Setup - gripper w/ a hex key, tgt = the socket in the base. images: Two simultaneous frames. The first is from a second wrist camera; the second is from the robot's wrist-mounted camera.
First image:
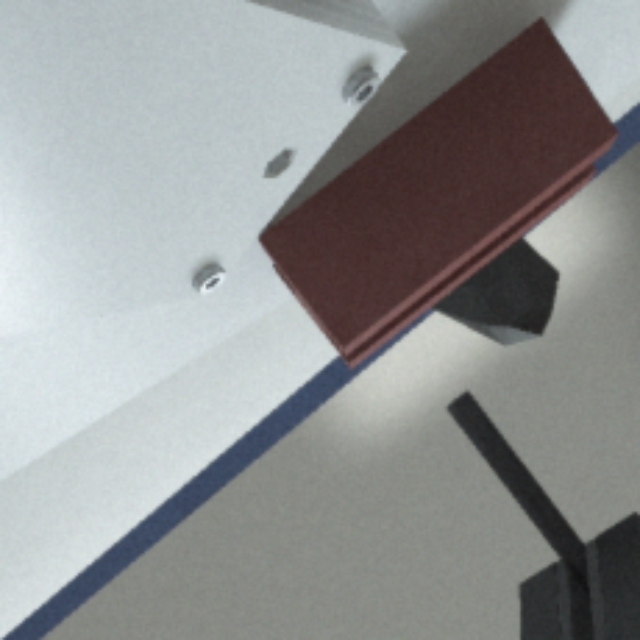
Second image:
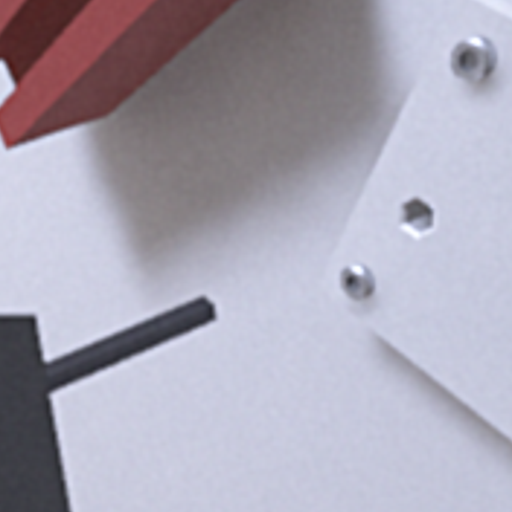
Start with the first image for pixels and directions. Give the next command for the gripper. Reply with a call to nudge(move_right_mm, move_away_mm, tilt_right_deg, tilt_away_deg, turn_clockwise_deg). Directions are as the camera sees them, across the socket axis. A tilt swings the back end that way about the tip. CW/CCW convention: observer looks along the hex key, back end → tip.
nudge(0.1, 0.2, 0, 0, 0)

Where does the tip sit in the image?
[456, 398]

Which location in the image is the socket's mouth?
[280, 163]

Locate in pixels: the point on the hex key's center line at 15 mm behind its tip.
[525, 488]

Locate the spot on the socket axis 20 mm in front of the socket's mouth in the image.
[382, 298]

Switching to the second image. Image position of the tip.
[207, 309]

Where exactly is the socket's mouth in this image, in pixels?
[416, 217]

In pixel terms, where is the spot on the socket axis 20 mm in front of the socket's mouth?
[303, 266]

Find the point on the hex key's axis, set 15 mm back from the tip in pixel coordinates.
[106, 353]

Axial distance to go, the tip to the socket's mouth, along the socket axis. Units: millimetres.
35.7 mm

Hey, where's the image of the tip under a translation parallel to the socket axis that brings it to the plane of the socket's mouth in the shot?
[418, 218]

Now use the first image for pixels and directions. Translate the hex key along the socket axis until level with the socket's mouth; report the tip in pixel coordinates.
[279, 163]

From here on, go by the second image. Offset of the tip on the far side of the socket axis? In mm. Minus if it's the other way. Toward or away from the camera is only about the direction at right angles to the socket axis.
-0.2

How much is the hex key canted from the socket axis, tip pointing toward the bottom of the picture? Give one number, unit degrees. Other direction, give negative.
0

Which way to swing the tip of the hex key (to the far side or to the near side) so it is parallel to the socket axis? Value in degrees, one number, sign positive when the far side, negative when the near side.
0
